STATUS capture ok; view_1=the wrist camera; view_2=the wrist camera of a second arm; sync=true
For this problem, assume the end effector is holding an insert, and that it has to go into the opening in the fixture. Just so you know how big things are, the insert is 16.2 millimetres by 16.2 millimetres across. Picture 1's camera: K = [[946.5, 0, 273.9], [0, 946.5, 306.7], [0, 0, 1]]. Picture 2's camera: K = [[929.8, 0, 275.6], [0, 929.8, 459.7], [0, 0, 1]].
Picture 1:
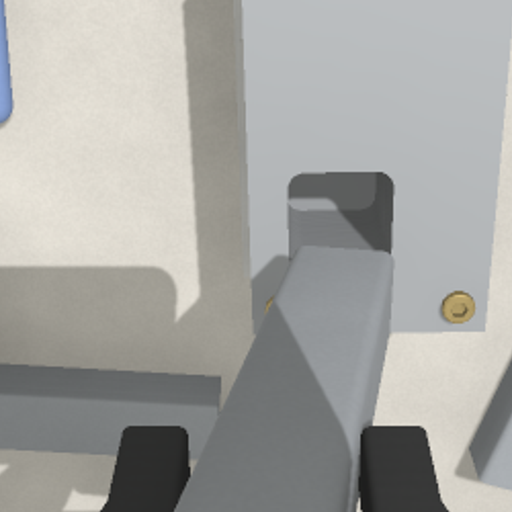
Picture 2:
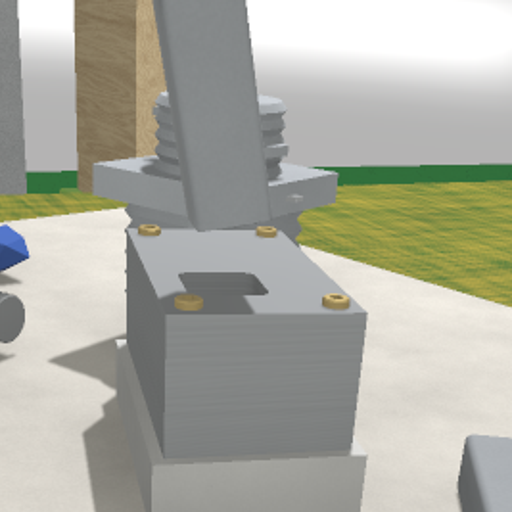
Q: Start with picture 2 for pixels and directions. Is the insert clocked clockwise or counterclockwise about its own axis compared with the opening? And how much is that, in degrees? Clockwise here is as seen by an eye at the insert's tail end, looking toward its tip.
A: 1° clockwise
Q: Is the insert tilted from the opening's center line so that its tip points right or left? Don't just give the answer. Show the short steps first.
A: Tip at (229, 218)
30 mm back along its center line: (207, 67)
If it were straight, that would be at (236, 66)
The difference has a component of 28.5 px left
At about 5.02 px/mm, that's 28.5 / 5.02 = 5.7 mm
Its tail end leans asin(5.7 / 30) = 11° that way, so its tip points right
=> right
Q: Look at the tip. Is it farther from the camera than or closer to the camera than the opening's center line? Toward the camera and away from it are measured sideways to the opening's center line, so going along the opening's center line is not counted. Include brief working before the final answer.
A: Picture 2: tip at (229, 218), opening at (222, 283)
Picture 1: tip at (342, 294), opening at (340, 222)
Let g be the gap along the axis, d the offset away from picture 2's camera, and s the offset to the right in picture 2
s ≈ 0.8 mm
In picture 2 it looks 13.9 mm out along the axis: 0.96 g + 0.27 d = 13.9
In picture 1 it looks 11.7 mm out along the axis: 0.37 g - 0.86 d + 0.34 s = 11.7
Solving: g = 16.3 mm, d = -6.3 mm
=> closer
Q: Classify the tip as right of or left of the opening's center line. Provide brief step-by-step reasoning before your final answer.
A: Tip at (229, 218), opening at (222, 283)
Gap along the axis ≈ 16.2 mm
Pushed straight in, it lands at (225, 291)
Its miss has a component of 3.4 px right
Scale that way ≈ 4.45 px/mm
Offset = 3.4 / 4.45 = 0.8 mm
=> right
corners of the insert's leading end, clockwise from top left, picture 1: (294, 244), (394, 252), (389, 342), (293, 333)
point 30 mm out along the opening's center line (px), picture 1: (352, 295)
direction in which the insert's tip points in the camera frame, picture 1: [0.19, -0.42, 0.89]
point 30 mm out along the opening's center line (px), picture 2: (228, 146)
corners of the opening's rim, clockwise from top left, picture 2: (176, 272), (252, 272), (271, 295), (189, 295)
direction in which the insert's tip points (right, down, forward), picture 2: [0.12, 0.88, 0.47]
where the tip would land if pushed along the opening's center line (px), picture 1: (336, 255)
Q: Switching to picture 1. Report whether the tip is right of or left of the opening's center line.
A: left
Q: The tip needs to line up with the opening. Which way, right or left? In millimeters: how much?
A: 1.5 mm right
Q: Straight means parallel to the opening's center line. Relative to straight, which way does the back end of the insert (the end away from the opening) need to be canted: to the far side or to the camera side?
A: Far side
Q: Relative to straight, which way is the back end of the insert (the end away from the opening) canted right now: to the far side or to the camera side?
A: Camera side
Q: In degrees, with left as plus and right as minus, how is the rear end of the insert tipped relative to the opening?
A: +11°
